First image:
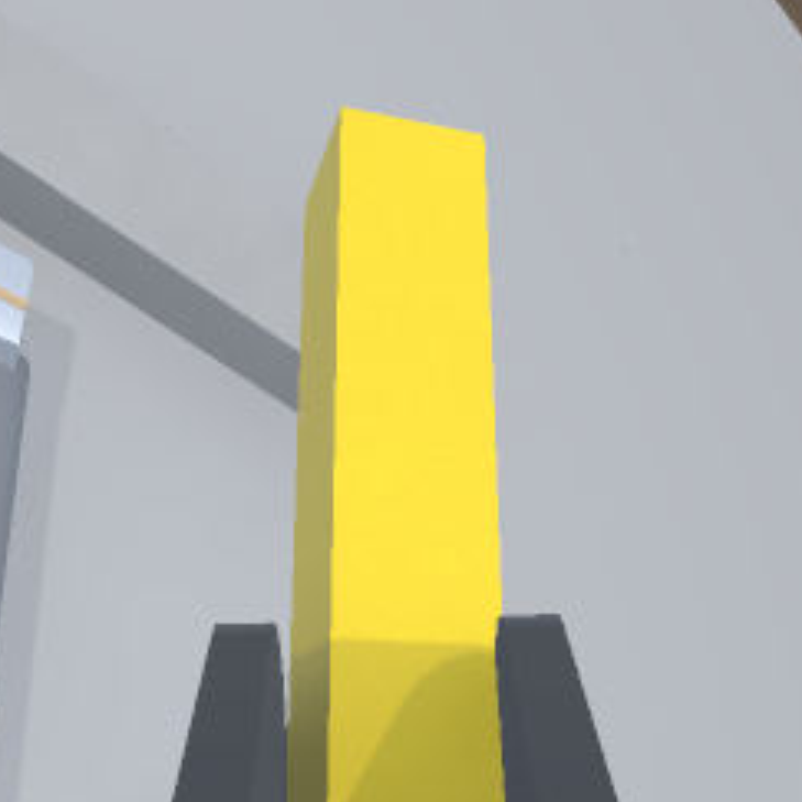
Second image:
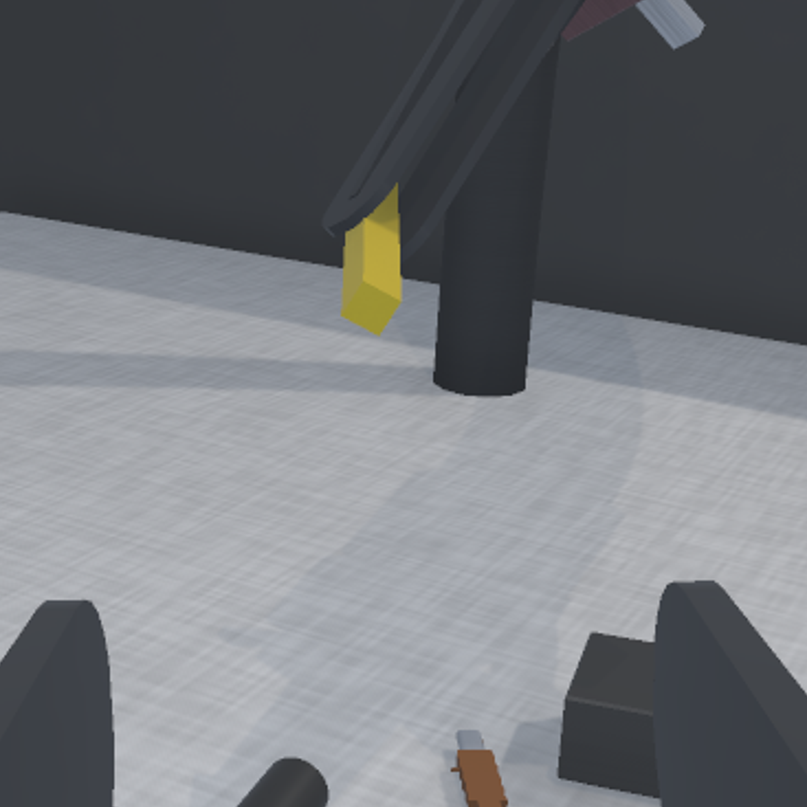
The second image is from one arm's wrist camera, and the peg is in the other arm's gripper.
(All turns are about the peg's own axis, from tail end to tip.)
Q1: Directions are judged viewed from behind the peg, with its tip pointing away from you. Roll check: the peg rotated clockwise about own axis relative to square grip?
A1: yes
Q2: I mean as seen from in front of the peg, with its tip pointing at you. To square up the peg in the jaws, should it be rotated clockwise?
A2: yes
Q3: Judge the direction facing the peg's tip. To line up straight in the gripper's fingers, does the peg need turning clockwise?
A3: yes
